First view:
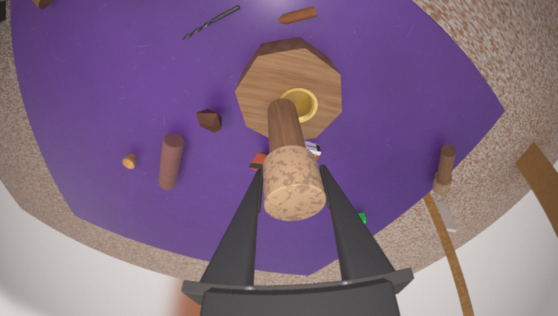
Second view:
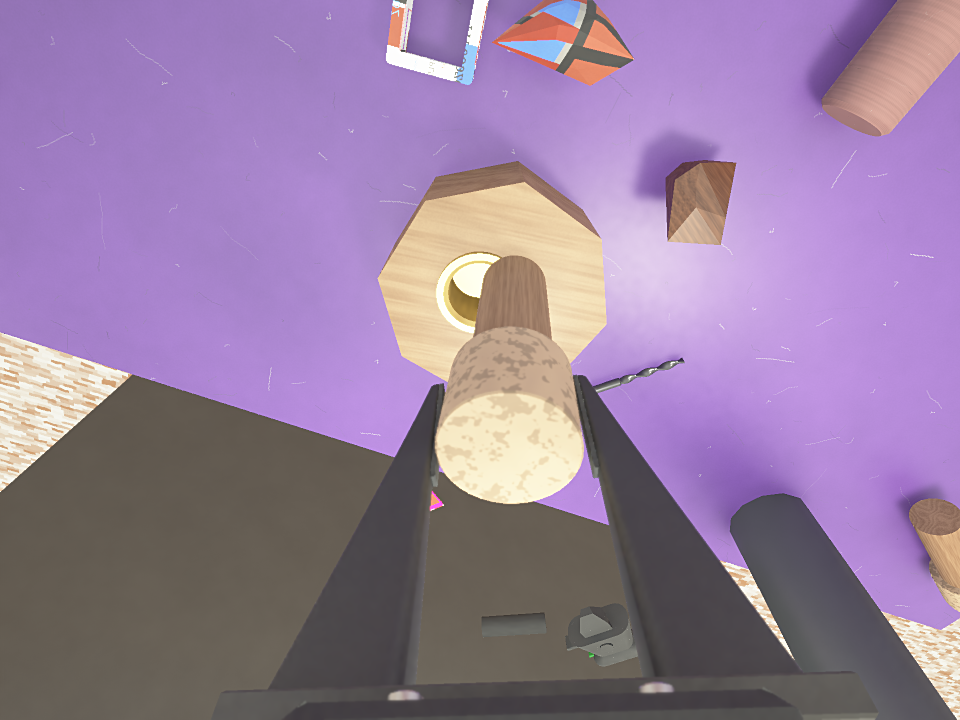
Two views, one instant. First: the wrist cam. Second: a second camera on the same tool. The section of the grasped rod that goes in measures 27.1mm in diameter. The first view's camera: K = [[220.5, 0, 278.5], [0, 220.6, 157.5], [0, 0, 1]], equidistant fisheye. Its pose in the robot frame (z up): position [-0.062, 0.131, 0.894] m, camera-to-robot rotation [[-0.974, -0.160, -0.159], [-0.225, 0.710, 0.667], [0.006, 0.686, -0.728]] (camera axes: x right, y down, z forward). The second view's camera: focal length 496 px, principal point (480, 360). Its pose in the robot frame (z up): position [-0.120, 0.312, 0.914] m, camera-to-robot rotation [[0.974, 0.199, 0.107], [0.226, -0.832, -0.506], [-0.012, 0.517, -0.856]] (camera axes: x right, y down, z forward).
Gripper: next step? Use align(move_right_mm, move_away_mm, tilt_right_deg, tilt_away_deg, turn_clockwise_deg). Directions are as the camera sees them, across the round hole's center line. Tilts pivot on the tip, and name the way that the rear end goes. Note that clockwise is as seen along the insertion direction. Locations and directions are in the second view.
align(-14.9, 4.0, 3, 0, 0)
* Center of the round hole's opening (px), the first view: (297, 106)
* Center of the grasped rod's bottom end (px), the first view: (281, 111)
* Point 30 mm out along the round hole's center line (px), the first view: (300, 124)
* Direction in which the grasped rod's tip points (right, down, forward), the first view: [-0.07, -0.68, 0.73]
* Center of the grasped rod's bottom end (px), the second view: (514, 286)
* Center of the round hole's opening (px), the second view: (479, 295)
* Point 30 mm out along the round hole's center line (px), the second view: (478, 327)
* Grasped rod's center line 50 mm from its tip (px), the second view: (512, 343)
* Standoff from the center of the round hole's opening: 1.0 mm
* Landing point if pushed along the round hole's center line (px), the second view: (513, 285)
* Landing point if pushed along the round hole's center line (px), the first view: (281, 110)
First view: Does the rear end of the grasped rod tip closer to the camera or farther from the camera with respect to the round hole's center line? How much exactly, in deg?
0.0 degrees
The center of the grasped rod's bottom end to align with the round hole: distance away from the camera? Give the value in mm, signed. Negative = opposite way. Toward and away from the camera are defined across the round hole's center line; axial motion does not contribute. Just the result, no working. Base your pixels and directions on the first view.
-3.2
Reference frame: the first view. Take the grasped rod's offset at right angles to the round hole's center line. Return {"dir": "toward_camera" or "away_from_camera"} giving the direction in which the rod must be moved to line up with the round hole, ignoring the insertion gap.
{"dir": "toward_camera"}
